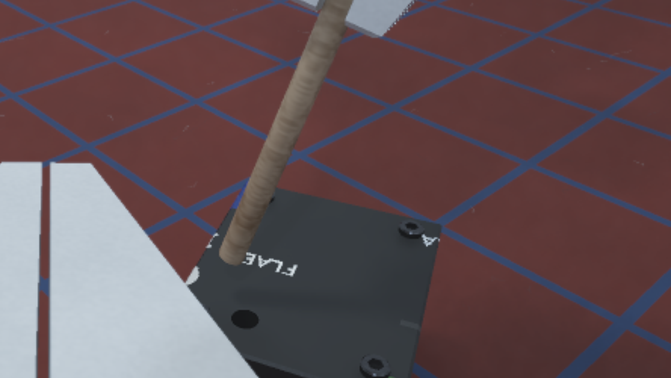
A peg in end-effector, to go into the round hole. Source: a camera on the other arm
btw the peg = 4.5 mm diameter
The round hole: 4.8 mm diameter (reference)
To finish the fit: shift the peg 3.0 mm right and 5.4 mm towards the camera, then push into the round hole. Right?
Not yet. Swing the peg's tail end 16° left, pivoting on its tip. Then make that move, and guide it straight in.
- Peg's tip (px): (231, 256)
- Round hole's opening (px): (244, 319)
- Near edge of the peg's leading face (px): (230, 264)
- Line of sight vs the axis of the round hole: 47°
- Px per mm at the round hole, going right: 5.8
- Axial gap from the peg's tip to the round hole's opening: 9.4 mm
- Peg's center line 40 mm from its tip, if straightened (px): (240, 48)
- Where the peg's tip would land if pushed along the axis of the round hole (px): (229, 296)
